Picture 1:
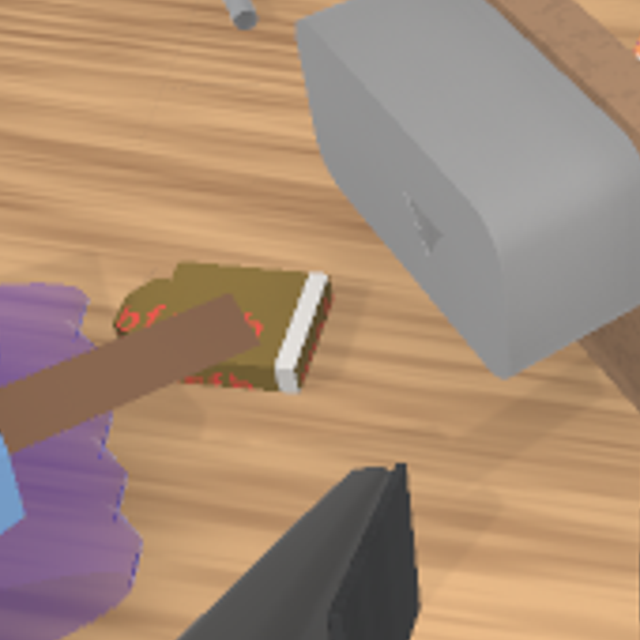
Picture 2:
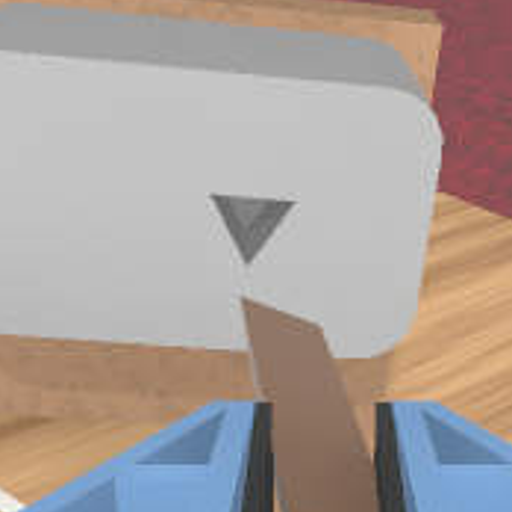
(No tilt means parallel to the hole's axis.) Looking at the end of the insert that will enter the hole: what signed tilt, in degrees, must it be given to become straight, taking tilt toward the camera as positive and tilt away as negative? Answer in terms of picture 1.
7°
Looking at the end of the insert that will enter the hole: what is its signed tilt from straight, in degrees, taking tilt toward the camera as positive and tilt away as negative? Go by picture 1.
-7°
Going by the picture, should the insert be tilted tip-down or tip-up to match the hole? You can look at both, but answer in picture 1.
tip-up
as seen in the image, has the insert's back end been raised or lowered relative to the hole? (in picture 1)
it's been raised.
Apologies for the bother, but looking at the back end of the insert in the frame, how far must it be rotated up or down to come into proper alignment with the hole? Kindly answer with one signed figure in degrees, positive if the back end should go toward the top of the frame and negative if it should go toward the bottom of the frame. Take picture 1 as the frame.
-3°
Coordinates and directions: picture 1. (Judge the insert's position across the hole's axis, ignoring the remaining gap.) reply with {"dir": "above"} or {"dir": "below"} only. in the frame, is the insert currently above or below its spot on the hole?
{"dir": "below"}
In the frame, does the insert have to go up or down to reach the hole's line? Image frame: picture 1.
It has to go up in the frame.
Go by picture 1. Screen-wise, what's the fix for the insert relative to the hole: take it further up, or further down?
Take it further up on the screen.
